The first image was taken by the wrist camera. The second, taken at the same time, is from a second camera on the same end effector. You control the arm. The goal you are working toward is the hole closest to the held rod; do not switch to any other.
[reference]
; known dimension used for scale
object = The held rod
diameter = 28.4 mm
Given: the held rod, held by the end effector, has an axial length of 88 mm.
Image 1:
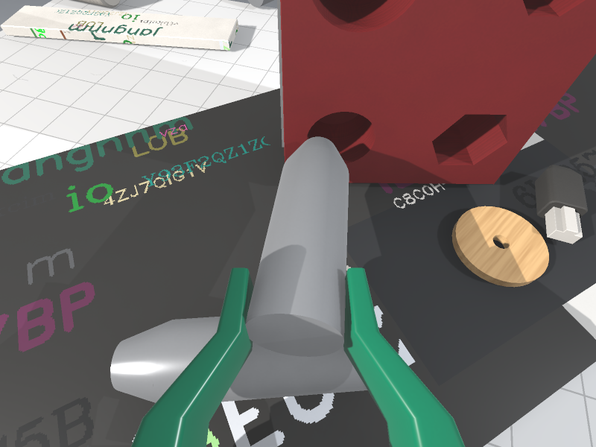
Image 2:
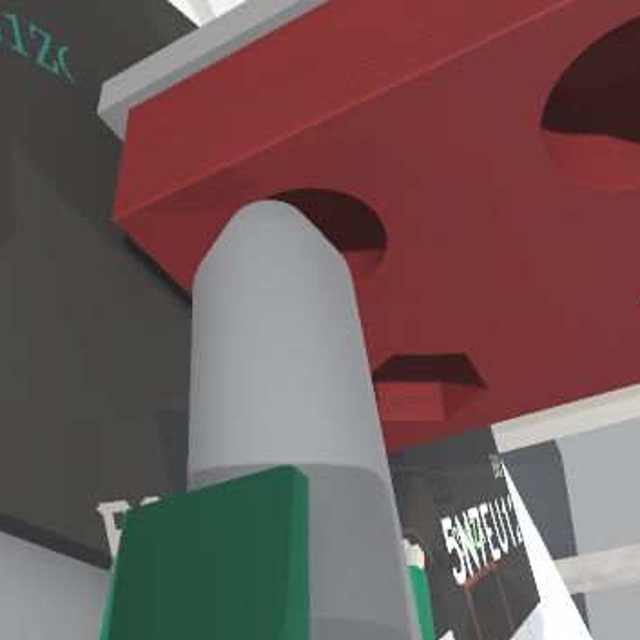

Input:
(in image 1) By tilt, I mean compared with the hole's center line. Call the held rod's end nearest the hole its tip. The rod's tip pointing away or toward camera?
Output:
away

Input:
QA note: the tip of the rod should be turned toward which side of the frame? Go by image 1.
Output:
Left

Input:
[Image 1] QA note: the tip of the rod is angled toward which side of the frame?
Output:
Right

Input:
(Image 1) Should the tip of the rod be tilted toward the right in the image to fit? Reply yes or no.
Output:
no

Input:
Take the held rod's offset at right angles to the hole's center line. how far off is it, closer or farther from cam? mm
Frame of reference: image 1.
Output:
farther, 2 mm

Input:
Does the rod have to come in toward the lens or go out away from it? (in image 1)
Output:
in

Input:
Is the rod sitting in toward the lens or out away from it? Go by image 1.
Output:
out

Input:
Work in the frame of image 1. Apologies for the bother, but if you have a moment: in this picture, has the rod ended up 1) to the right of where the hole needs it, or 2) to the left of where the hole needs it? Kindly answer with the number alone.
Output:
2
